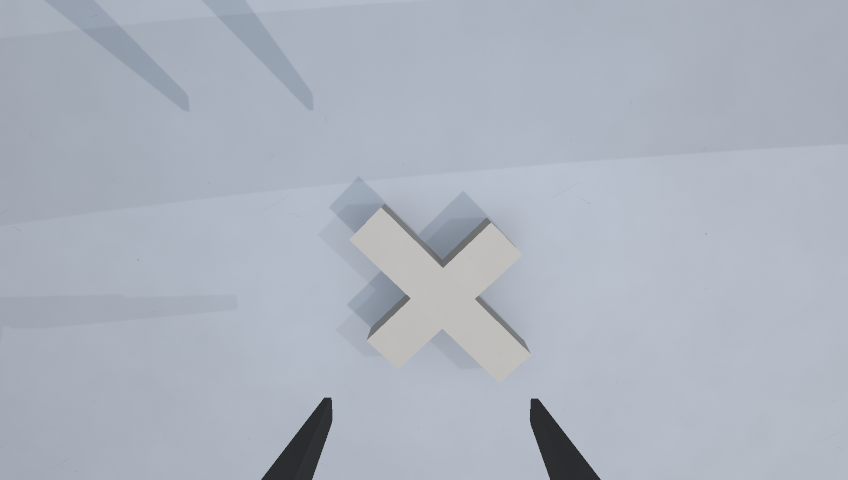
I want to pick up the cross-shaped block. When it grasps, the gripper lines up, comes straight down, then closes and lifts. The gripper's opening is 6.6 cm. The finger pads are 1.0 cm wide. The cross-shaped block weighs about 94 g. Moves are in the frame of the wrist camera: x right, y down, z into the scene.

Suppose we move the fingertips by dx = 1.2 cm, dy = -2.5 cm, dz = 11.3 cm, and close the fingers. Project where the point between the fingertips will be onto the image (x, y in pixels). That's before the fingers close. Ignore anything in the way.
(448, 290)

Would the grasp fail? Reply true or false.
false
